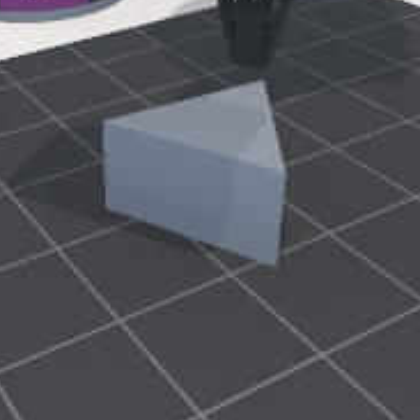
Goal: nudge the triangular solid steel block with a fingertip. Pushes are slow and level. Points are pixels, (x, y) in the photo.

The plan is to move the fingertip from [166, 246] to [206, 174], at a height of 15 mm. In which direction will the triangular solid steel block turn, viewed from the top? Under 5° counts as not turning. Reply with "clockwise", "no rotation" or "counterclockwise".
no rotation
